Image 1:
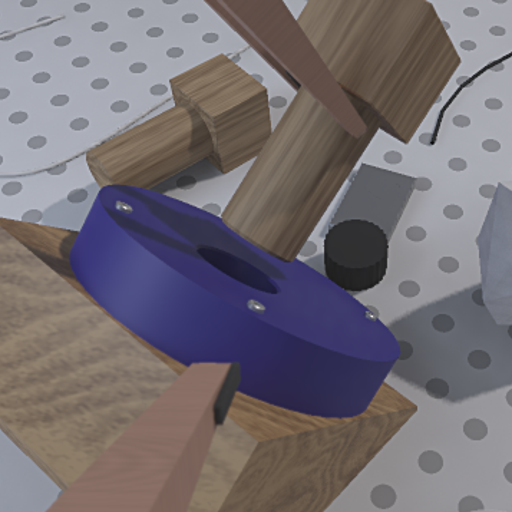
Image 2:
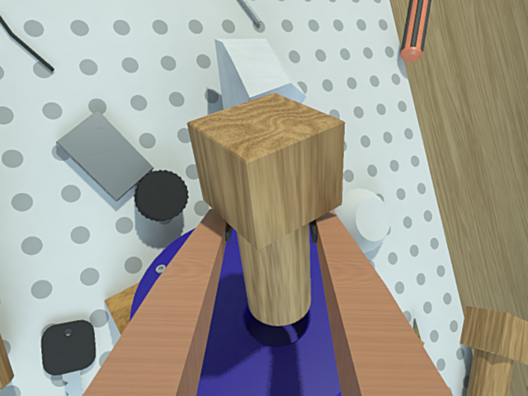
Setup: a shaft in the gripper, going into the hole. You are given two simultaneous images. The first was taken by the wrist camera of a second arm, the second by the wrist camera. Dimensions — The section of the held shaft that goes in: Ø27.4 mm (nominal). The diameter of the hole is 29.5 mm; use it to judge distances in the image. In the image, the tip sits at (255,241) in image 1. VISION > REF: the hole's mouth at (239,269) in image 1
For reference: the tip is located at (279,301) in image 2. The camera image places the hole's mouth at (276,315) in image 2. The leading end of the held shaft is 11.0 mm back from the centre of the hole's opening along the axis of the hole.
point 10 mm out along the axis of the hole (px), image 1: (253,242)
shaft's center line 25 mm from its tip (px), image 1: (297,175)
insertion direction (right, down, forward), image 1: [-0.50, 0.83, 0.23]
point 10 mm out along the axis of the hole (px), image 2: (276,302)
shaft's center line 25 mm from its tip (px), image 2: (275,260)
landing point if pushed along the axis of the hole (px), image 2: (279,315)
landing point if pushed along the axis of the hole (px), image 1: (239,270)

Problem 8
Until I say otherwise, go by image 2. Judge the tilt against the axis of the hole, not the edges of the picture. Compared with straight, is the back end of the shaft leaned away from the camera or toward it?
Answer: Away from the camera

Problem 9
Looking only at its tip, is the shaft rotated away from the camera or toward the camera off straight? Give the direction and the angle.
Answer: Toward the camera, 5°

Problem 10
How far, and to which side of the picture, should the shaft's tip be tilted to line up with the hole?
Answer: 3° to the left

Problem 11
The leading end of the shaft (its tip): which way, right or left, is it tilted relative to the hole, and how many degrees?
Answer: Right, 3°

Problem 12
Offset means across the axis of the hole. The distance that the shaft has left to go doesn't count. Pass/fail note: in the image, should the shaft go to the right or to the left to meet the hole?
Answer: To the left

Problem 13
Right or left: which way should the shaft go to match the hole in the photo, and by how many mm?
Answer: Left, 1.5 mm

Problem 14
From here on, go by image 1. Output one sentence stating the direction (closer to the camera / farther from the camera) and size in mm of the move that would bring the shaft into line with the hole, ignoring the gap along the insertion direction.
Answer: Move it 1.4 mm farther from the camera.

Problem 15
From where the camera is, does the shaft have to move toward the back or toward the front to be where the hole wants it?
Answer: back
